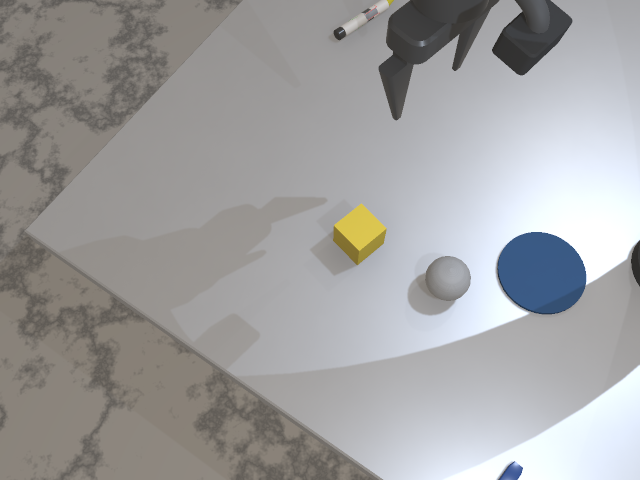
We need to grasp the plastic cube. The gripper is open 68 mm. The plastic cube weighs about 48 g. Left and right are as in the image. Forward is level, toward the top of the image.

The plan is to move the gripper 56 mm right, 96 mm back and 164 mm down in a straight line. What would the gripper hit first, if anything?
The ball
